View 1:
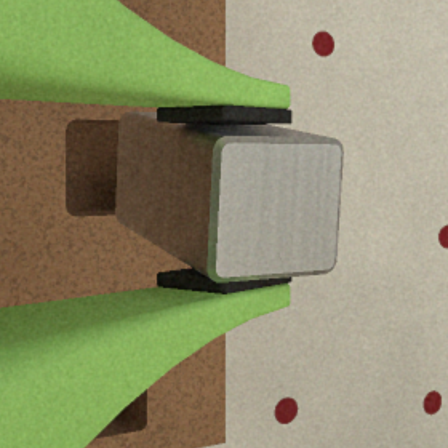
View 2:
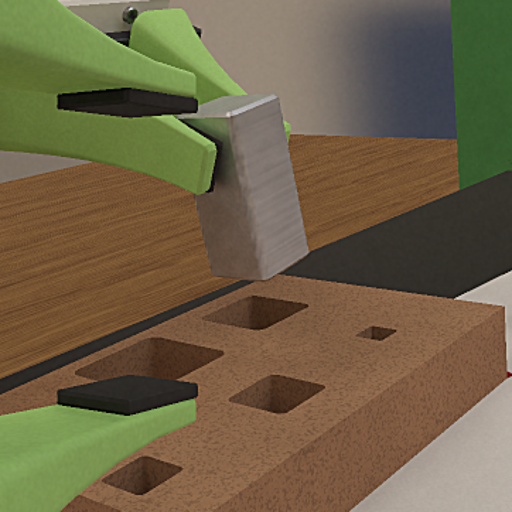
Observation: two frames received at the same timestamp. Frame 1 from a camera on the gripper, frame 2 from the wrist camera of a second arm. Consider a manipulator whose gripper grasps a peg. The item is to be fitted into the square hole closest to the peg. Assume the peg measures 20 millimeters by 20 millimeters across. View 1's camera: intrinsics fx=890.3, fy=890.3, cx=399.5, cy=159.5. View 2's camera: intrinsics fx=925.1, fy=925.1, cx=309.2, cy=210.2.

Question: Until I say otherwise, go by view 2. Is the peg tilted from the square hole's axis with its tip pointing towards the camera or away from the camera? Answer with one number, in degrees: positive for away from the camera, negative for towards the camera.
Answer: 4
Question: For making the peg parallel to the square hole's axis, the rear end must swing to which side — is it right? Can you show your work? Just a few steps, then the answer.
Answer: Tip at (261, 265)
30 mm back along its center line: (238, 158)
If it were straight, that would be at (250, 154)
The difference has a component of 12.1 px left
At about 3.89 px/mm, that's 12.1 / 3.89 = 3.1 mm
Its rear end leans asin(3.1 / 30) = 6° that way, so its tip points right
So: yes
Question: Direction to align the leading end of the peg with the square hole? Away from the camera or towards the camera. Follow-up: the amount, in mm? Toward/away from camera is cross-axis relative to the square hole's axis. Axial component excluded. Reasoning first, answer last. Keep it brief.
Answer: View 2: tip at (261, 265), square hole at (277, 393)
View 1: tip at (171, 168), square hole at (114, 167)
Let g be the gap along the axis, d the offset away from view 2's camera, and s the offset to the right in view 2
s ≈ -0.9 mm
In view 2 it looks 33.6 mm out along the axis: 0.92 g + 0.4 d = 33.6
In view 1 it looks 9.7 mm out along the axis: 0.31 g - 0.65 d + 0.7 s = 9.7
Solving: g = 36.0 mm, d = 1.3 mm
So: 1.3 mm towards
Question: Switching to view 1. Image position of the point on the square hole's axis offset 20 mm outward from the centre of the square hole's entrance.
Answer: (147, 168)
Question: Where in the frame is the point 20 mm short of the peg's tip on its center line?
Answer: (214, 183)
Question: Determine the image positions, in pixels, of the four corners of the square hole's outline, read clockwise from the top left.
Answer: (65, 119), (160, 121), (160, 213), (65, 217)
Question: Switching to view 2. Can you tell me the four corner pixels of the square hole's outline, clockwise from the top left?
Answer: (224, 400), (271, 373), (328, 386), (283, 415)
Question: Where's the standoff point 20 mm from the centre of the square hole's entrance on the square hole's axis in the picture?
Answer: (270, 324)
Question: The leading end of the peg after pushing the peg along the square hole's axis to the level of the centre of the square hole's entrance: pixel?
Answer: (273, 391)
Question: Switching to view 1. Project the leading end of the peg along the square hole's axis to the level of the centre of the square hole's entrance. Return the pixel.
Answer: (108, 166)
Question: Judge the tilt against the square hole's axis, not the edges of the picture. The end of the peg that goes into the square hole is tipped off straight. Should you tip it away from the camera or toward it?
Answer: toward
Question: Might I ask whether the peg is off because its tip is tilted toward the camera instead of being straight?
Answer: No
